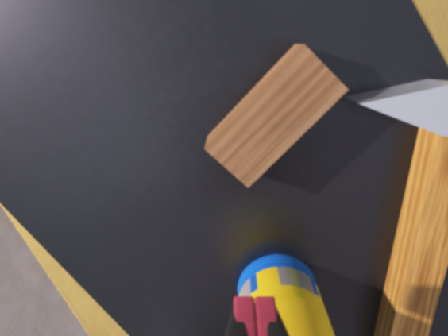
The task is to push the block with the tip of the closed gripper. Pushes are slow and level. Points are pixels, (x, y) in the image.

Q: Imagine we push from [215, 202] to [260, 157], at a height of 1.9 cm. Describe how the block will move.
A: It slides, and turns counterclockwise by about 15° (seen from above).
